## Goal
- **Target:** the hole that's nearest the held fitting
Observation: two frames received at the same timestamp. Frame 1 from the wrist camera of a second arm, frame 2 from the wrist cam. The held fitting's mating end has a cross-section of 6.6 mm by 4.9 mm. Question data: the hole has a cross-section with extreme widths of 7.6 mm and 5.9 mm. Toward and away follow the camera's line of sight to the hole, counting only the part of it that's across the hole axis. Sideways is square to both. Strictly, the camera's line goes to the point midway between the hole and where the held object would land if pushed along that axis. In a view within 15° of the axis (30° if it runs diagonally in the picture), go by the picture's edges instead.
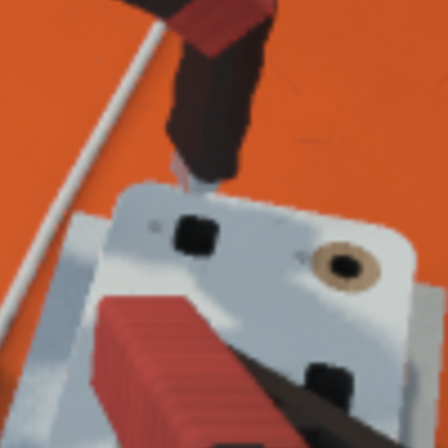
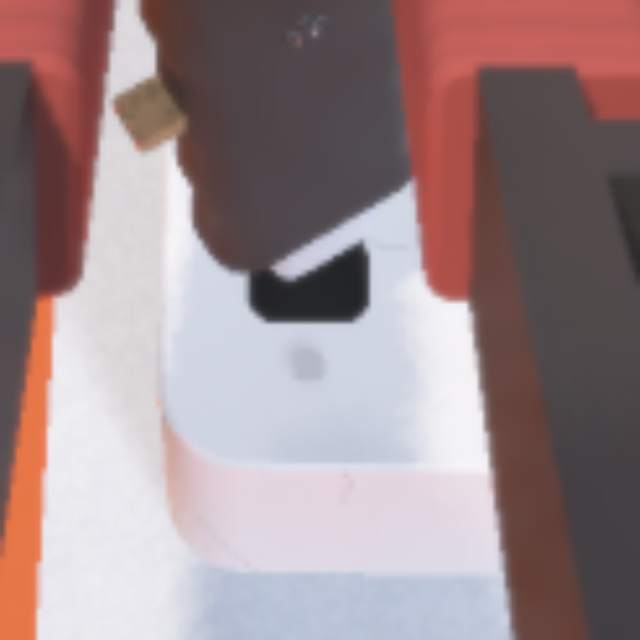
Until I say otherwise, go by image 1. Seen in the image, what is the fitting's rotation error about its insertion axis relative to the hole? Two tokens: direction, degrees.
anticlockwise 31

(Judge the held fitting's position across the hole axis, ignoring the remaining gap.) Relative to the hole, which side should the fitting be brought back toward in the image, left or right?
Right

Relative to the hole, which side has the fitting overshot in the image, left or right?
Left

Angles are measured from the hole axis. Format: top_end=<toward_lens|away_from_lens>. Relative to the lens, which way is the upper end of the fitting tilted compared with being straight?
top_end=away_from_lens

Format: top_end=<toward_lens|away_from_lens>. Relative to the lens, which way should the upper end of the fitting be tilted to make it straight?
top_end=toward_lens
